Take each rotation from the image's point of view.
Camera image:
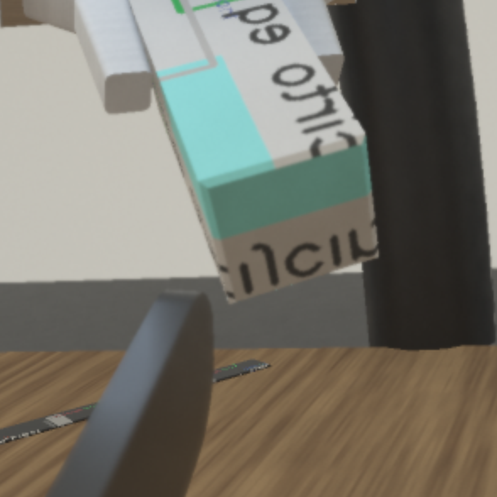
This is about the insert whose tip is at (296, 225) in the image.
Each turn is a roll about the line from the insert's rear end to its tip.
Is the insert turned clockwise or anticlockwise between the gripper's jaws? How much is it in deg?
12 degrees anticlockwise
